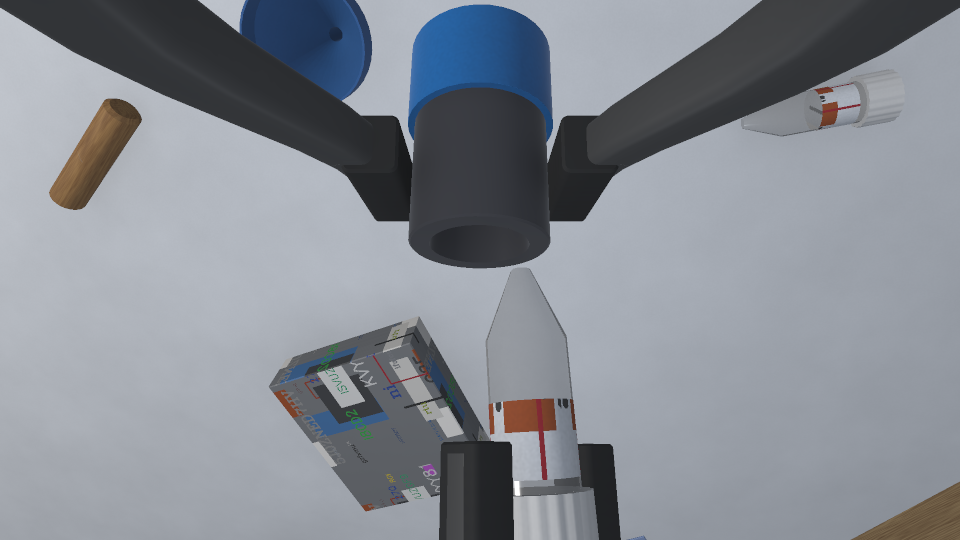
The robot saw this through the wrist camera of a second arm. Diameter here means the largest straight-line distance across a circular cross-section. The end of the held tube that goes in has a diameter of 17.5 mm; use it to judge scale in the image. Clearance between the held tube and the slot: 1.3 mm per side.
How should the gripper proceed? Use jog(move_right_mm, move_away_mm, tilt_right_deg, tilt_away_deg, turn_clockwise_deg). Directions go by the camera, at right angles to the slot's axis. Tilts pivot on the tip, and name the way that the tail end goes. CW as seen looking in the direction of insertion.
jog(-8.7, -14.1, -3, -1, 0)
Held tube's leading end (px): (520, 270)
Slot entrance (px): (479, 245)
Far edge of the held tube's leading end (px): (520, 273)
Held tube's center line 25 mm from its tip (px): (529, 383)
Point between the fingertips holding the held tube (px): (534, 443)
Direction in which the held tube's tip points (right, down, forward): [-0.05, -0.95, 0.32]
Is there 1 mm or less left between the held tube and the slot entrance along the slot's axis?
Yes
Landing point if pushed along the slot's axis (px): (520, 268)
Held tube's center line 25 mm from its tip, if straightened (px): (522, 382)
